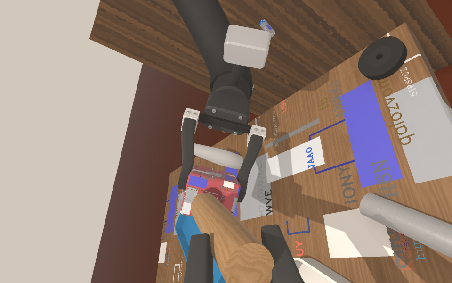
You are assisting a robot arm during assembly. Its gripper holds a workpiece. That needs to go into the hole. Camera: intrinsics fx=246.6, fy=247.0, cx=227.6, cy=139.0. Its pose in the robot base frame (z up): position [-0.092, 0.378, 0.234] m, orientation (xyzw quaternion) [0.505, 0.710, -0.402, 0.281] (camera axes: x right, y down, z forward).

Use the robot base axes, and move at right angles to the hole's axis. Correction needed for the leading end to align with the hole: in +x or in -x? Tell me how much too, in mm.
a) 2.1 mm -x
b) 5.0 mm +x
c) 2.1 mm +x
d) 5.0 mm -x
d
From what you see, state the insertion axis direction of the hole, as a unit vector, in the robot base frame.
[0.00, -0.89, -0.46]
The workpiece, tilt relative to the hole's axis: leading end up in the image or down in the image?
down
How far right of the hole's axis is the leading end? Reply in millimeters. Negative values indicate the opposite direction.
-10.0
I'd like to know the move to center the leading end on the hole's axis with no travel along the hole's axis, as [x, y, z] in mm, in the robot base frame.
[-5.0, 4.0, -7.8]
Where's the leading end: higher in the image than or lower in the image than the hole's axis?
lower
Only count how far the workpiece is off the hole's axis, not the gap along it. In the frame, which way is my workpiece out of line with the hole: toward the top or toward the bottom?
bottom
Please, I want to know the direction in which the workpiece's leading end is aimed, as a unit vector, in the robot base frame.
[0.11, -0.95, -0.30]
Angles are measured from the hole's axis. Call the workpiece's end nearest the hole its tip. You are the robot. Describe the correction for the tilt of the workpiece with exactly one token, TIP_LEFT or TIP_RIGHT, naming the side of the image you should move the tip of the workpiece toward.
TIP_RIGHT
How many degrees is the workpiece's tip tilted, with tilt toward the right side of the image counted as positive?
-11°
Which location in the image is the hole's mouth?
[213, 198]
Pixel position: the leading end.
[201, 202]
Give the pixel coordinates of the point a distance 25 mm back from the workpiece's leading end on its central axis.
[206, 209]
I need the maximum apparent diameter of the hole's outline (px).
20
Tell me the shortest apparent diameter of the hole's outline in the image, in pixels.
20
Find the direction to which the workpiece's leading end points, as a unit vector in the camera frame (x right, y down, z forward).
[-0.26, 0.03, 0.97]
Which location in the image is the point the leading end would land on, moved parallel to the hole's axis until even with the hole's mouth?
[201, 200]
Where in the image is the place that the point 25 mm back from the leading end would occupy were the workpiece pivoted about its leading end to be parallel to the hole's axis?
[199, 211]
